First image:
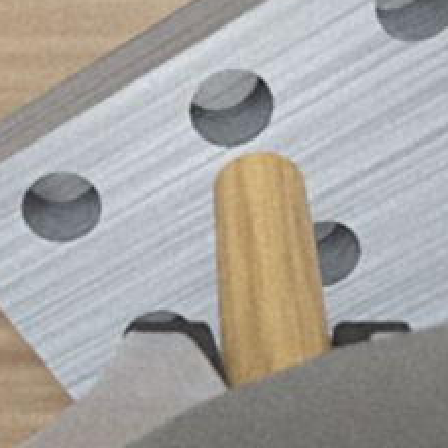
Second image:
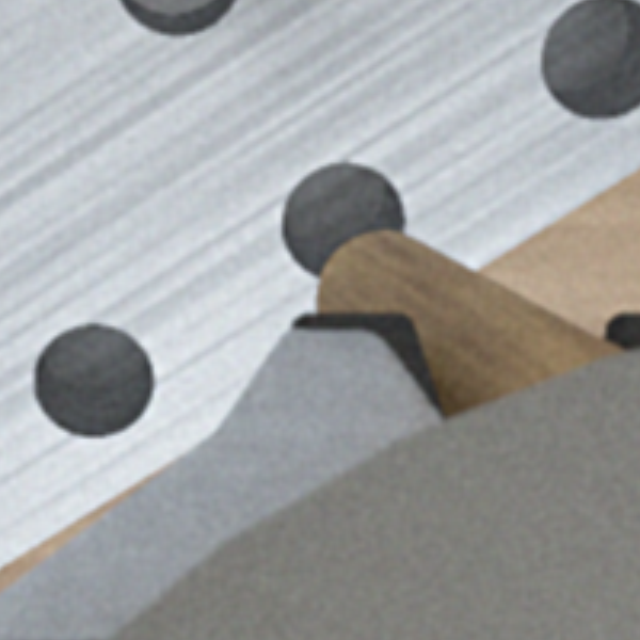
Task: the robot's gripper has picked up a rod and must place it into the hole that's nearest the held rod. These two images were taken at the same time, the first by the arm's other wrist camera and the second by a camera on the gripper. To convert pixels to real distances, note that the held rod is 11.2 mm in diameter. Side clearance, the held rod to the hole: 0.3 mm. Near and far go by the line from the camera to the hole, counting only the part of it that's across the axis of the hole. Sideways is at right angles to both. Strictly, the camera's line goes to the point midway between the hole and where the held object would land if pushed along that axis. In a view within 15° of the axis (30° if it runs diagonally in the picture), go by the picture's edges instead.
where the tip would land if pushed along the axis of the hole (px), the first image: x=230, y=109
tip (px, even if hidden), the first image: x=258, y=184
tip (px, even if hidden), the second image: x=379, y=296
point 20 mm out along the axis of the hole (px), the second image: x=372, y=286
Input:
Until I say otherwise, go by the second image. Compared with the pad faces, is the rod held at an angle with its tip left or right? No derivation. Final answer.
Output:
left
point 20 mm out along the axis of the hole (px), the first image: x=255, y=171
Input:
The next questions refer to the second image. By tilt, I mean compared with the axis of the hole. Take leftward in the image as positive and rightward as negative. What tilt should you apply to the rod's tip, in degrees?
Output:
-8°
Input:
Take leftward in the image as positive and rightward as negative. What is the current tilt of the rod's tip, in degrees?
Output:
8°
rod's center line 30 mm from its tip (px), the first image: x=275, y=349
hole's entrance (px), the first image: x=231, y=108
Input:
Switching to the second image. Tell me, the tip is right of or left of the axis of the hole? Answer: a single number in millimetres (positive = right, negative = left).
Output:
0.2
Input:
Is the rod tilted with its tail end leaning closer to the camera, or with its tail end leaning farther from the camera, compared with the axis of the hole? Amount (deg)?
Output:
closer, 5°
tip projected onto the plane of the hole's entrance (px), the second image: x=344, y=221
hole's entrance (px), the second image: x=343, y=223
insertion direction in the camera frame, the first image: [-0.01, -0.52, 0.85]
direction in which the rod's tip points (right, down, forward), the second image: [-0.12, -0.15, 0.98]
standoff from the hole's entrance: 23.2 mm
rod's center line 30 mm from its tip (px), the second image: x=487, y=373
